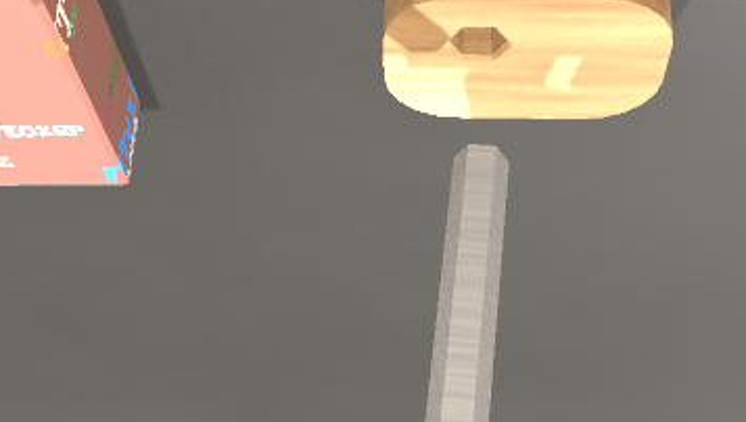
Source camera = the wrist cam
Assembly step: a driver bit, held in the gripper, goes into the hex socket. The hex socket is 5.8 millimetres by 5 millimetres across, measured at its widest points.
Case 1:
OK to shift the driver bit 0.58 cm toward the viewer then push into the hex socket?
Not yet. Swing the driver bit's rear end 4° to the right and 10° away from the viewer, pivoting on its tip. Then make that move, and guide it straight in.
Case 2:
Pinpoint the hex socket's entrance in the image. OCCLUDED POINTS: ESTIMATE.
(478, 44)
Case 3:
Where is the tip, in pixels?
(481, 157)
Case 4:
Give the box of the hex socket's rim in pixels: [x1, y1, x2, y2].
[450, 29, 505, 58]
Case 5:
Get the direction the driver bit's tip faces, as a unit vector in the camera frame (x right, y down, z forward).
[0.12, -0.79, 0.61]
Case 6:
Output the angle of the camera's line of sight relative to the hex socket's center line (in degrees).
56°
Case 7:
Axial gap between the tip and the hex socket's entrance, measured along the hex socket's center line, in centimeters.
0.95 cm
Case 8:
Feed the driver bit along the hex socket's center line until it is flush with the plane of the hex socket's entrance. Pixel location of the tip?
(481, 76)
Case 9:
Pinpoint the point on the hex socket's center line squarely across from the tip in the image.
(477, 127)
